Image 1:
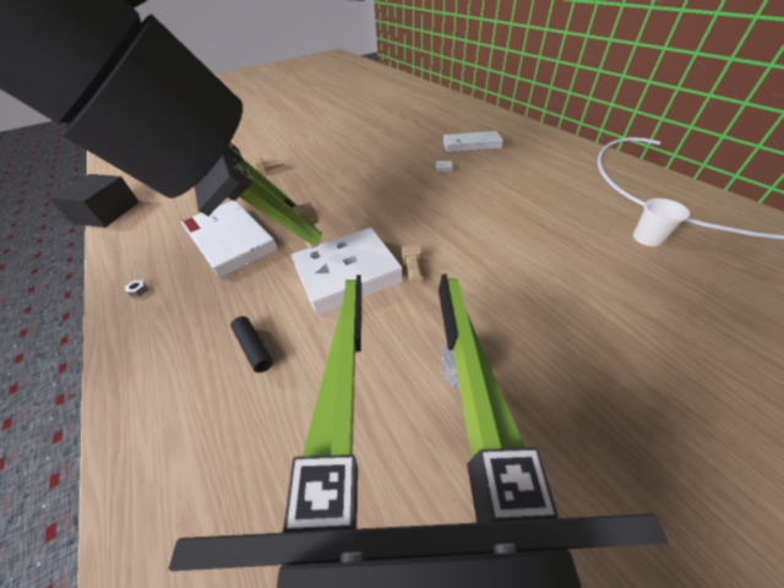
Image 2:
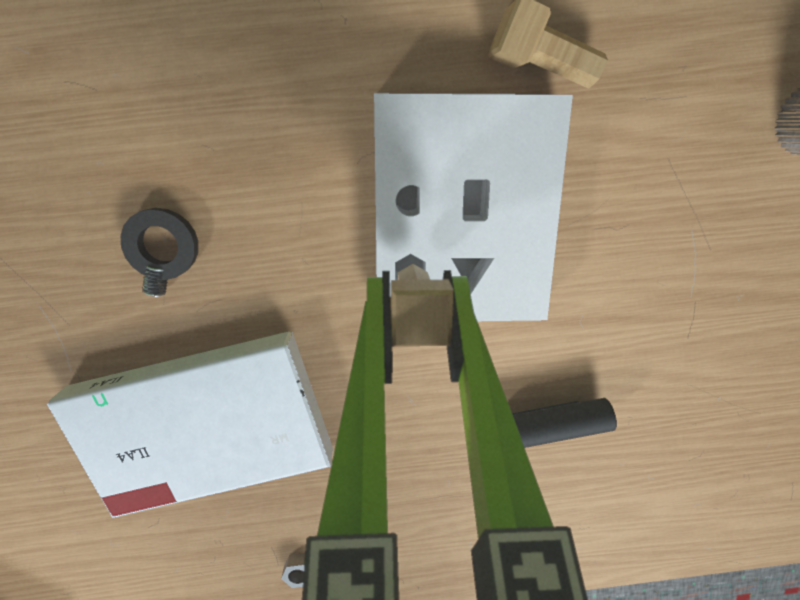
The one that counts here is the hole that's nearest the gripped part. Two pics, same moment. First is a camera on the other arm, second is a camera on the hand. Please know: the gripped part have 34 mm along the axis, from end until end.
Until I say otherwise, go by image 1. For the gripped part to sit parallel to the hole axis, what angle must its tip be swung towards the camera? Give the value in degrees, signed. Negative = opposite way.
0
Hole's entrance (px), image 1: (316, 254)
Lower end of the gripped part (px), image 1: (313, 244)
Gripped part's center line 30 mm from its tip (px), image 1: (304, 213)
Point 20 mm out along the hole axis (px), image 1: (310, 235)
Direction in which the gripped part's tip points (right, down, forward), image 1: [0.05, 0.67, 0.74]
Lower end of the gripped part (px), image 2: (412, 280)
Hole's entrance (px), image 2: (410, 271)
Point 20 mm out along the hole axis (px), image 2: (415, 289)
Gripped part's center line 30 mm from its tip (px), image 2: (421, 315)
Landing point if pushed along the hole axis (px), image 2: (410, 271)
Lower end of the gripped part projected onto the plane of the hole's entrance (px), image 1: (316, 254)
